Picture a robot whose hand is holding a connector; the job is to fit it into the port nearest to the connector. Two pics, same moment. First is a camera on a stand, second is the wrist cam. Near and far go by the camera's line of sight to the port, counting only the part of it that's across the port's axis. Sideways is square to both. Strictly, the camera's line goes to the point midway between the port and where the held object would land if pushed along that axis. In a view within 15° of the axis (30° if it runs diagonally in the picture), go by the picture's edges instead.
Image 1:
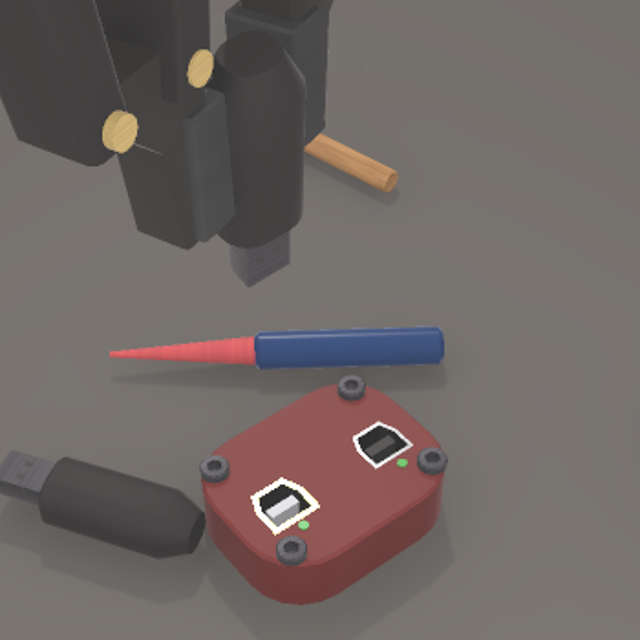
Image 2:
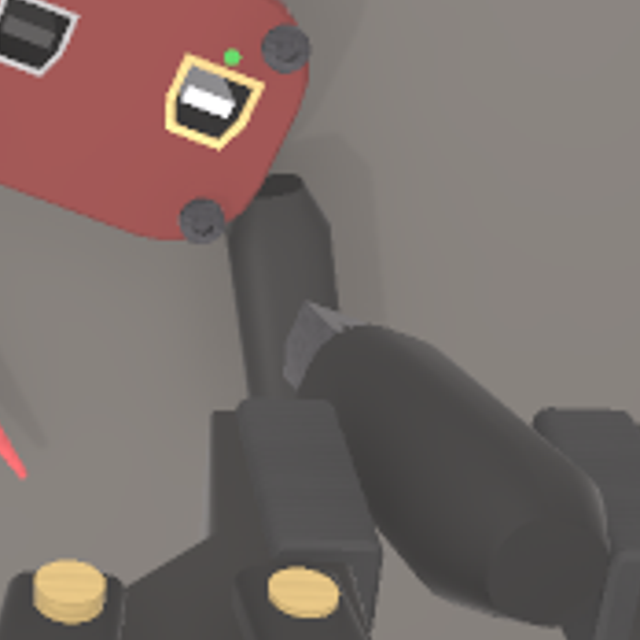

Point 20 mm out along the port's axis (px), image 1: (279, 437)
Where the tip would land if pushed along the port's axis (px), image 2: (231, 111)
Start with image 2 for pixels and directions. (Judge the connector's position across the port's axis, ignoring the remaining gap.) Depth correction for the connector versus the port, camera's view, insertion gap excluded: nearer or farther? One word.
nearer
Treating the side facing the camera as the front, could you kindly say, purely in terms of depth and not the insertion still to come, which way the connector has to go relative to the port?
Toward the front
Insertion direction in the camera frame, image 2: [0.00, -0.38, 0.93]
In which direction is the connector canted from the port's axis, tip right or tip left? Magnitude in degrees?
11 degrees left
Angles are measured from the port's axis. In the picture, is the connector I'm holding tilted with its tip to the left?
Yes
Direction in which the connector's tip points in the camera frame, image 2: [-0.15, -0.26, 0.96]
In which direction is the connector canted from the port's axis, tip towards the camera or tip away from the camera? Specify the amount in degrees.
3 degrees away
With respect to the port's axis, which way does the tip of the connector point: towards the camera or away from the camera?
Away
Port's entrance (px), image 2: (209, 104)
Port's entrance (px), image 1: (282, 503)
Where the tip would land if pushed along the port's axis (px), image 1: (270, 512)
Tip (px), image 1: (255, 261)
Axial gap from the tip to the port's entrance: 65.0 mm
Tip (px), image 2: (325, 348)
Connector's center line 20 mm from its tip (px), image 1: (253, 177)
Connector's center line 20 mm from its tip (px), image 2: (409, 433)
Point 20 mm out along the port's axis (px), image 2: (229, 161)
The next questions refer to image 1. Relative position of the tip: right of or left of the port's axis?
Left
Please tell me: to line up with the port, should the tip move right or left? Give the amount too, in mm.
2.4 mm right
